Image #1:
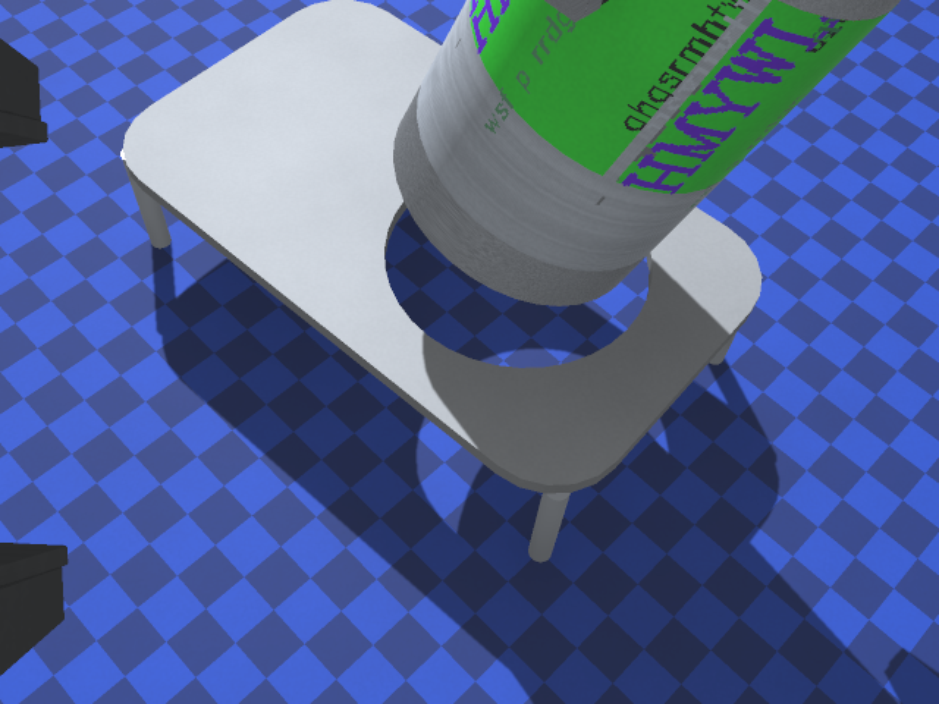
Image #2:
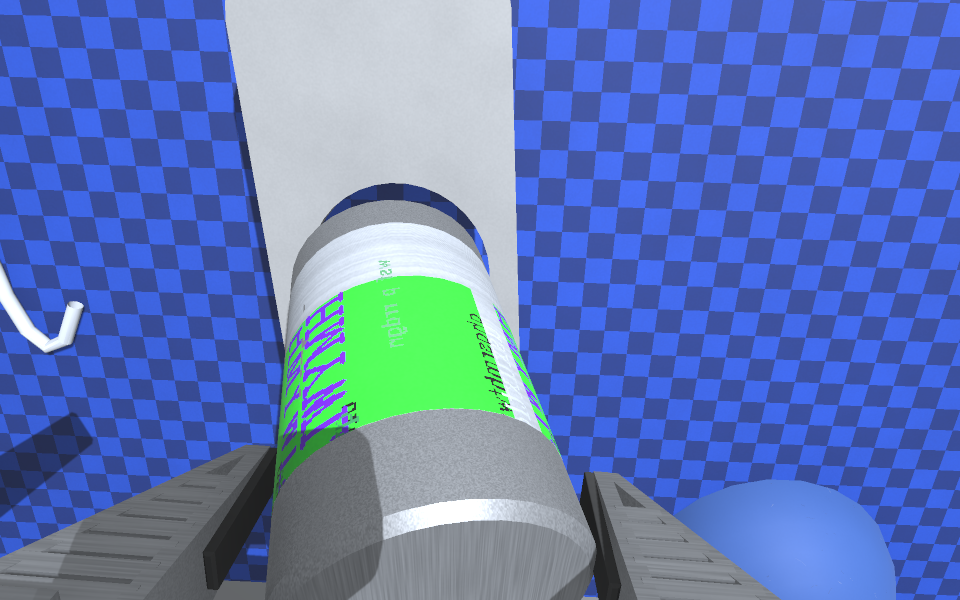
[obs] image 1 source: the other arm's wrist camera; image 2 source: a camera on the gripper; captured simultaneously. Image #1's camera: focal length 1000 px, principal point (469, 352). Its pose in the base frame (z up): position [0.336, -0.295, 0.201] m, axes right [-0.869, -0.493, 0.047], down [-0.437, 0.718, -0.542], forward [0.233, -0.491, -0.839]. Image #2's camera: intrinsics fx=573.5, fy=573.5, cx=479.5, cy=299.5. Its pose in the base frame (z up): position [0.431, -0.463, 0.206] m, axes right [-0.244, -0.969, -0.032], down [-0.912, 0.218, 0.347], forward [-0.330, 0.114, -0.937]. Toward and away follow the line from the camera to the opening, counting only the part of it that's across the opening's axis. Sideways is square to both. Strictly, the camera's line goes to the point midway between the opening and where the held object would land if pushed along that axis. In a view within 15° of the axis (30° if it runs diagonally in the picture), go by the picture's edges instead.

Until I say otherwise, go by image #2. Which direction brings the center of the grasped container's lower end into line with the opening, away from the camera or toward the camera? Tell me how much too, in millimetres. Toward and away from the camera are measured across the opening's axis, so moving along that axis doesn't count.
Away, 2.4 mm

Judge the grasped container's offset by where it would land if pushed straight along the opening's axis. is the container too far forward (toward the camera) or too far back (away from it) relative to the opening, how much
too far forward, 2.4 mm

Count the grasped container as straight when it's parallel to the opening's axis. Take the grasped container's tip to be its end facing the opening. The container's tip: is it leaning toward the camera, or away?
toward

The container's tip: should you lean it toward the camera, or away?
away

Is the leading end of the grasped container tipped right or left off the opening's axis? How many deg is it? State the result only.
Left, 20 degrees

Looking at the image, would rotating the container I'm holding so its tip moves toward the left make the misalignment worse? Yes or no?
Yes

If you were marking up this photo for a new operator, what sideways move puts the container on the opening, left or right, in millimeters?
Right, 1.3 mm

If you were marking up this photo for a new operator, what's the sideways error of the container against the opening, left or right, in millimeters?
Left, 1.3 mm
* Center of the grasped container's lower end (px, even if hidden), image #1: (516, 195)
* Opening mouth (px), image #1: (518, 254)
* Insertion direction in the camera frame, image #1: [-0.05, 0.54, 0.84]
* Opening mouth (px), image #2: (399, 273)
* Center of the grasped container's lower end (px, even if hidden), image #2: (390, 281)
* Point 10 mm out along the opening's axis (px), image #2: (394, 284)
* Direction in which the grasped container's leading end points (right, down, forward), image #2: [-0.21, -0.59, 0.78]
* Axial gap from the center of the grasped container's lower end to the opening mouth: 16.2 mm
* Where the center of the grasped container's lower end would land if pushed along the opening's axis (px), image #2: (399, 265)
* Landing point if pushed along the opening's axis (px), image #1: (509, 246)

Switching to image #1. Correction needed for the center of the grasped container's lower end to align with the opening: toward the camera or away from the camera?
Toward

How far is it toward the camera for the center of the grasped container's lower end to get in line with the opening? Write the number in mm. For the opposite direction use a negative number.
1.7
